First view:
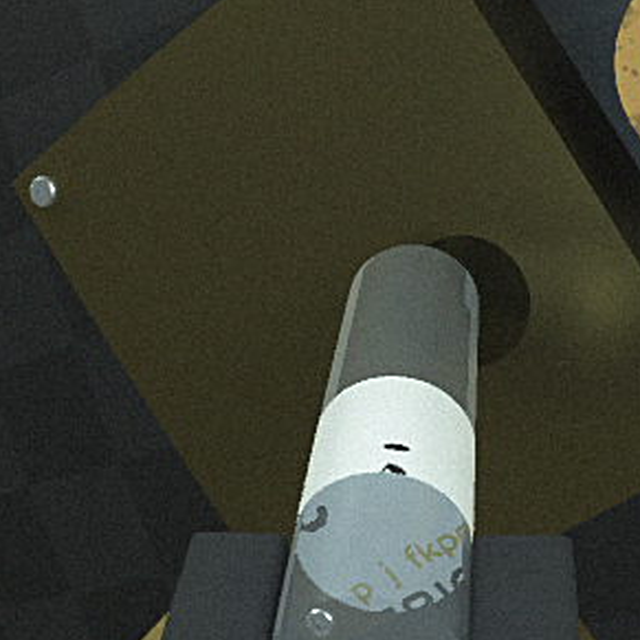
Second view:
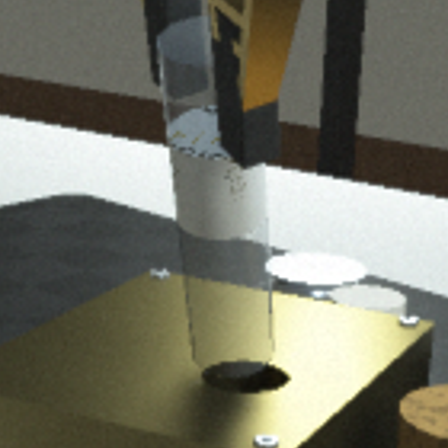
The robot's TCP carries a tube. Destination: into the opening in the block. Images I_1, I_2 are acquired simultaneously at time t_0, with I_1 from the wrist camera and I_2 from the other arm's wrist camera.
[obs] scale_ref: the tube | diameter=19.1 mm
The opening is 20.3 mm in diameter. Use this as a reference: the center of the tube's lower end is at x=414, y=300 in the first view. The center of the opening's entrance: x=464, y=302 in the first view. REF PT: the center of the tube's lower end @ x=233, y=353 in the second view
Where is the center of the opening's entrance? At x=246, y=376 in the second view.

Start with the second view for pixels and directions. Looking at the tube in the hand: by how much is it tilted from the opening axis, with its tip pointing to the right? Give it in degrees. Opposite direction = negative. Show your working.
Tip at x=233, y=353
50 mm back along its center line: x=218, y=164
If it were straight, that would be at x=241, y=132
The difference has a component of 20.8 px to the left
At about 4.81 px/mm, that's 20.8 / 4.81 = 4.3 mm
Its back end leans asin(4.3 / 50) = 5° that way, so its tip points to the right
So: +5
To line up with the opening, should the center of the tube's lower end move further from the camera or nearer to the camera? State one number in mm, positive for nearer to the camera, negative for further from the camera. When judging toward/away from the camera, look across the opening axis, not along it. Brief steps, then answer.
The second view: tip at x=233, y=353, opening at x=246, y=376
The first view: tip at x=414, y=300, opening at x=464, y=302
Let g be the gap along the axis, d the offset away from the second view's camera, and s the offset to the right in the second view
s ≈ -3.1 mm
In the second view it looks 5.2 mm out along the axis: 0.93 g + 0.36 d = 5.2
In the first view it looks -4.5 mm across the axis (down is positive): -0.93 d - 0.36 s = -4.5
Solving: g = 3.3 mm, d = 6.0 mm
So: +6.0
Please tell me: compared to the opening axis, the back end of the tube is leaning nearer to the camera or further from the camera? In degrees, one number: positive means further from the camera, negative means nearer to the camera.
-20
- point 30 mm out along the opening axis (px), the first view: x=397, y=351
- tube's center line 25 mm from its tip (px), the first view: x=402, y=387
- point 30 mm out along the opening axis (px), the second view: x=251, y=247
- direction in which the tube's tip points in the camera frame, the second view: [0.02, 0.68, 0.74]
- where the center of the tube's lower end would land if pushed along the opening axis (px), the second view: x=233, y=366
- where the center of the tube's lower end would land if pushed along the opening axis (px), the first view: x=421, y=296
